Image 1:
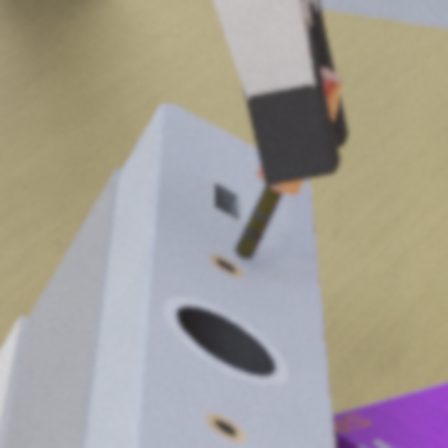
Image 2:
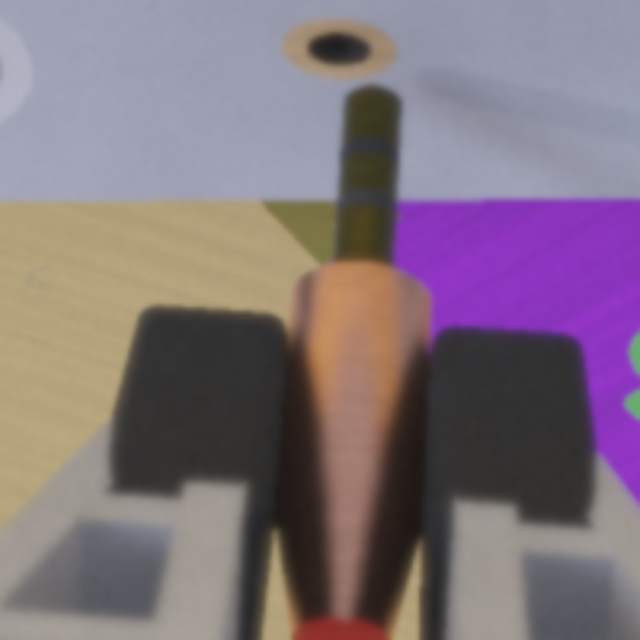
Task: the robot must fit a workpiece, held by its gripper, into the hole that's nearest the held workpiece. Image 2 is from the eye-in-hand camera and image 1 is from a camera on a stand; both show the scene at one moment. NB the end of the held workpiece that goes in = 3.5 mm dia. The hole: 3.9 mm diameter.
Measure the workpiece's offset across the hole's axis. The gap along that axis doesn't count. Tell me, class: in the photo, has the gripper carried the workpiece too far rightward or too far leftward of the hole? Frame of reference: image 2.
It has carried it too far rightward.
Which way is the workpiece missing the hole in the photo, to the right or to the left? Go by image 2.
It's missing it to the right.
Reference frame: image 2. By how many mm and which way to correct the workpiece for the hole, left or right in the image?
2.2 mm left
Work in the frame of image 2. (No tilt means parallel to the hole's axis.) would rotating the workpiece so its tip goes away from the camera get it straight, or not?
no
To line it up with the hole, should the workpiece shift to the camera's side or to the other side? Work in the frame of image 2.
the camera's side
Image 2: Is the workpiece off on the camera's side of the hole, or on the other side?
the other side
